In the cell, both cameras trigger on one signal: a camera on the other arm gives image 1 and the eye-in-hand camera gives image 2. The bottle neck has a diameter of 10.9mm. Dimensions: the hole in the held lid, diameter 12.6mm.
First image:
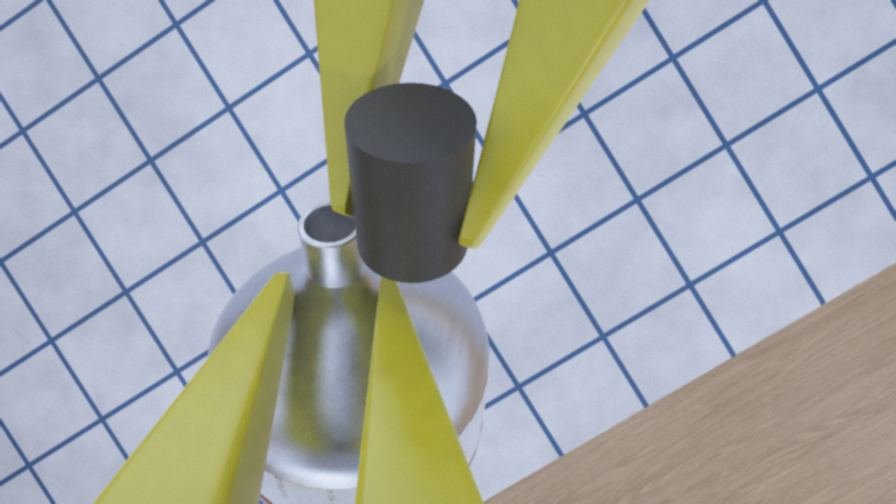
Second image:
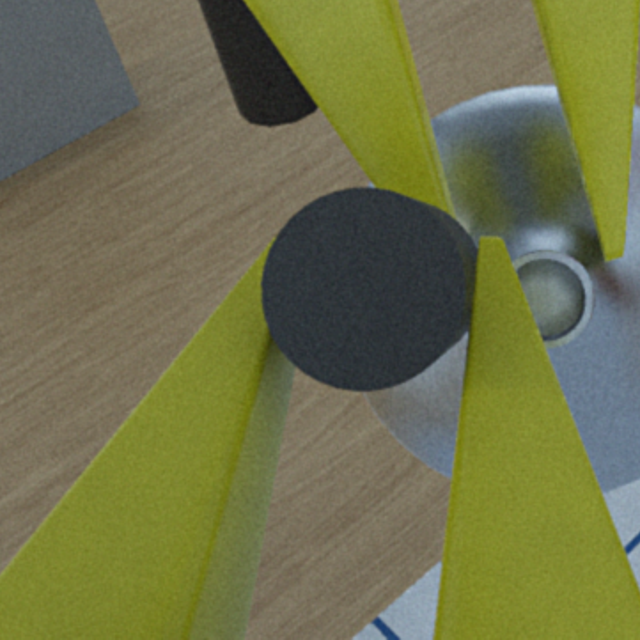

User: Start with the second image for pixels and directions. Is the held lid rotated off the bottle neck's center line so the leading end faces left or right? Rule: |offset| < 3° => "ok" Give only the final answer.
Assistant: ok
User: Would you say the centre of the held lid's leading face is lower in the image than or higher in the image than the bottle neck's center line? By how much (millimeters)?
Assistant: Higher, 2.0 mm
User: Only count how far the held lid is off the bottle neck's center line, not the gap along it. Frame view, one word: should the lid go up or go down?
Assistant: down
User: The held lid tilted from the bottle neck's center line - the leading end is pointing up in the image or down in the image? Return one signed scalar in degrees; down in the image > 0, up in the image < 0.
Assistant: 0
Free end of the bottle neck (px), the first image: (330, 223)
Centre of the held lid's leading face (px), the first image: (412, 241)
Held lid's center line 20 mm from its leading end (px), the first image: (411, 141)
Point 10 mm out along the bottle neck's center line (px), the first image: (323, 177)
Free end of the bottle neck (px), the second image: (544, 300)
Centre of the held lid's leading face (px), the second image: (400, 282)
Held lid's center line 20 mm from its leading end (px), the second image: (370, 287)
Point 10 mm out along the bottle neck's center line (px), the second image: (543, 303)
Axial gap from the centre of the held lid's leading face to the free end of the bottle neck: 2.2 mm
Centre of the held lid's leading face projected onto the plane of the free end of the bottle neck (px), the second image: (403, 281)
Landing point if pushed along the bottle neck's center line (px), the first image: (413, 251)
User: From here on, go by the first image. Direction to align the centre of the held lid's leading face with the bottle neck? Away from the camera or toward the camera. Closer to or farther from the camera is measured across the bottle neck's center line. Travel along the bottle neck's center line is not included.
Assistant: Away
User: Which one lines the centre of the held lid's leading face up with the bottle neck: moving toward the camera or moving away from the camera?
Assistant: Away
